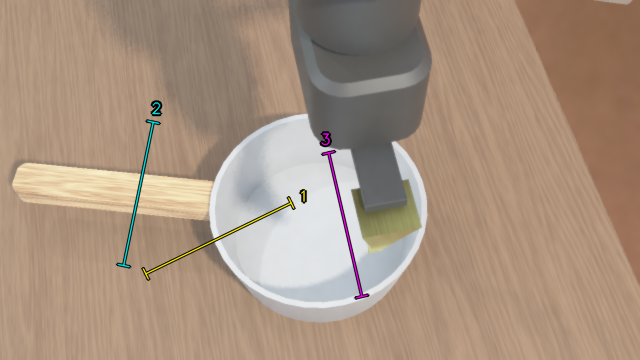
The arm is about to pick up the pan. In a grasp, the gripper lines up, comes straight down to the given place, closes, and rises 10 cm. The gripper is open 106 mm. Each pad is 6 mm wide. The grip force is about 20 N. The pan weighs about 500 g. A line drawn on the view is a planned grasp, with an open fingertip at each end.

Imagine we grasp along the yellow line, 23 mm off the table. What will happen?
It swings in the fingers, since they grip too far from its center of mass.
